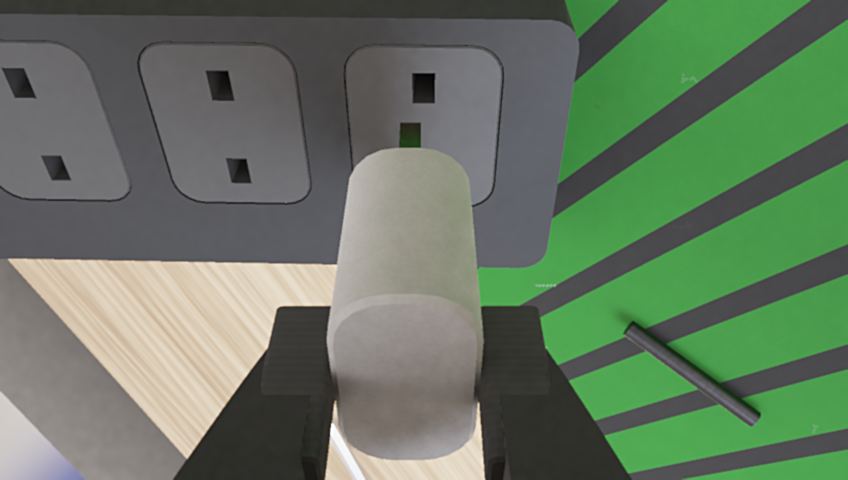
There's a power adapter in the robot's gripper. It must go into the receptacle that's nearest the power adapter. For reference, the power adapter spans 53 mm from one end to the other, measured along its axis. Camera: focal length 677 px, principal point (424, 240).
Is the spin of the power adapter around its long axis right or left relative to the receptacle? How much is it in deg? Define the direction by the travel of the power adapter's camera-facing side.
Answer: 0 degrees
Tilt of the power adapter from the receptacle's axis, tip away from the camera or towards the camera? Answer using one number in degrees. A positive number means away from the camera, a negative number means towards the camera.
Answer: 1
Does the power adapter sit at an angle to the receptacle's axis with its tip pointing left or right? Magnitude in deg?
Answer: Left, 2 degrees
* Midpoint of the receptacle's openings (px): (423, 133)
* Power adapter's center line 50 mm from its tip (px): (406, 373)
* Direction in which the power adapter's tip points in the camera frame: [0.00, -0.65, 0.76]
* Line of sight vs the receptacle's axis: 32 degrees
